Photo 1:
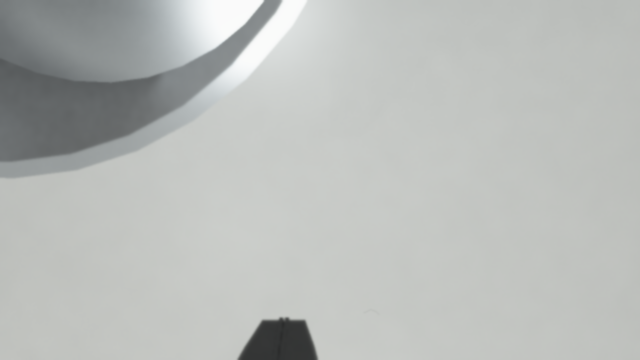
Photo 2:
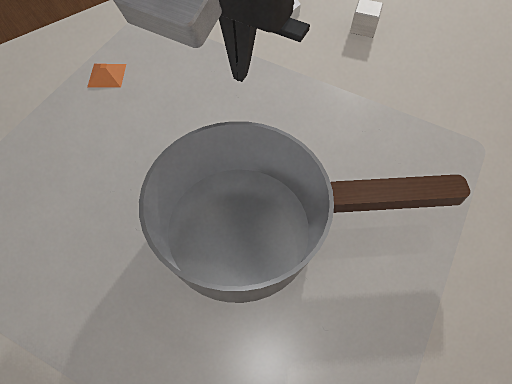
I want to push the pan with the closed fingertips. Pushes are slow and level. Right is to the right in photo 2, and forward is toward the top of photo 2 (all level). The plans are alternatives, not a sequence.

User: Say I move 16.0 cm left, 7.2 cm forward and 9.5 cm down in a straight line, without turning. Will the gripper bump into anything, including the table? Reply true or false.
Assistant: true

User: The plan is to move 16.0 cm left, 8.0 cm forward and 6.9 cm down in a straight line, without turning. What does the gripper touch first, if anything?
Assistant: The pyramid

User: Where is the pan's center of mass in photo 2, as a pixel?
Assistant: [245, 218]

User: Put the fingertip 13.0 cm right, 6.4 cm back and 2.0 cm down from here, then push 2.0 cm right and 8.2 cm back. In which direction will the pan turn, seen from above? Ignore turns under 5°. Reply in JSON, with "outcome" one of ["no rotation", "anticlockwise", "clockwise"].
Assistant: {"outcome": "clockwise"}

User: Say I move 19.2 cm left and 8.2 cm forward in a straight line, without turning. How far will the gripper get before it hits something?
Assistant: All the way

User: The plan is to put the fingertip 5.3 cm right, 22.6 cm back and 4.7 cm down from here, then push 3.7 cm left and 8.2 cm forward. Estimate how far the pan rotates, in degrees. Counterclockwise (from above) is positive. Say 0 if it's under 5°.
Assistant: 0

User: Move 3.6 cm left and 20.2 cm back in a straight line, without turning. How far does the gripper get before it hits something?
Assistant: All the way

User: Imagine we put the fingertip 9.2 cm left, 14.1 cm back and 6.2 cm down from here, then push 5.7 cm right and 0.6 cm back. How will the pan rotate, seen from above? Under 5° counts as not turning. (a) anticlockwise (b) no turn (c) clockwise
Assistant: a

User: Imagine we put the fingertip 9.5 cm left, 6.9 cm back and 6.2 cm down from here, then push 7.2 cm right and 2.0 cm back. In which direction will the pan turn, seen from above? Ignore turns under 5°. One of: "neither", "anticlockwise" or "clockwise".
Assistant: clockwise

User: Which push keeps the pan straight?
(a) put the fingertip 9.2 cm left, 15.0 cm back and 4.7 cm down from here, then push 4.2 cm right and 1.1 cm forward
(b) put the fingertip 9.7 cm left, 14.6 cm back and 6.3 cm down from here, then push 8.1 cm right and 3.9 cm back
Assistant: (a)

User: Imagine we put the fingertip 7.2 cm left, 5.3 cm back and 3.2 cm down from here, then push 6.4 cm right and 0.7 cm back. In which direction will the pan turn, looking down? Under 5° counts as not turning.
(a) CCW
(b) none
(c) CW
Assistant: c

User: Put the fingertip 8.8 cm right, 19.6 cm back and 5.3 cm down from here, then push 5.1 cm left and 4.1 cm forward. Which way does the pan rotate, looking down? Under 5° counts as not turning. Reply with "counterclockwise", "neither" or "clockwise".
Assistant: neither

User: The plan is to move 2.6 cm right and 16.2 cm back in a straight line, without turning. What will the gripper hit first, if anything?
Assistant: Nothing

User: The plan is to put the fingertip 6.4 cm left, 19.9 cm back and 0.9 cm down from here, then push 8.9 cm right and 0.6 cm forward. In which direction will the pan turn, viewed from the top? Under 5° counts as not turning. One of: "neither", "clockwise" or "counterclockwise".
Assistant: counterclockwise

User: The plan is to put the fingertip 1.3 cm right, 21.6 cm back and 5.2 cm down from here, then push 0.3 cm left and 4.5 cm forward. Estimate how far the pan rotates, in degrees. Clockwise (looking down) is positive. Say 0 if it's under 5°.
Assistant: 0
